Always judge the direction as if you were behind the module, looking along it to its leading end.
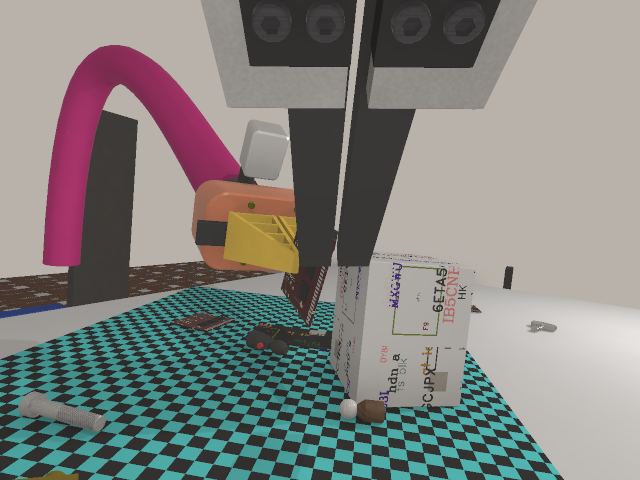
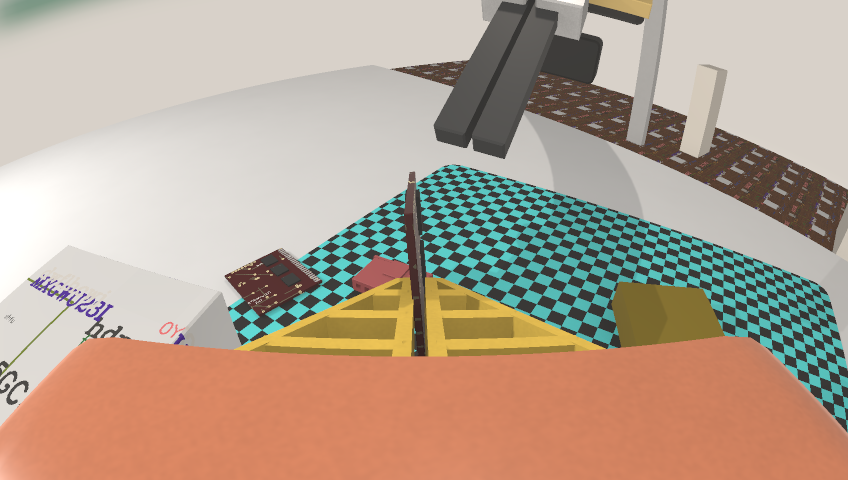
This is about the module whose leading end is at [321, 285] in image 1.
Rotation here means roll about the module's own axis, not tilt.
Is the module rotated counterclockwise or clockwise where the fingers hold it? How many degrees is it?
4 degrees counterclockwise
